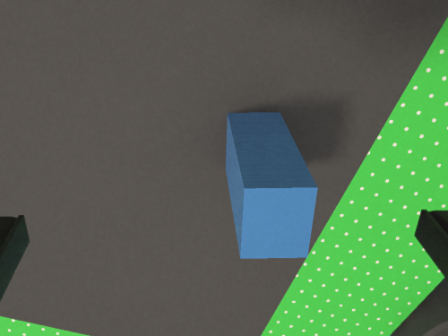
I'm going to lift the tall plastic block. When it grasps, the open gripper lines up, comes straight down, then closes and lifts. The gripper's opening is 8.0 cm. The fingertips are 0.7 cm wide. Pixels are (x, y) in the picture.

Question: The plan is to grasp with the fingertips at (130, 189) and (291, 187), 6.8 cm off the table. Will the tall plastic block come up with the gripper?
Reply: No
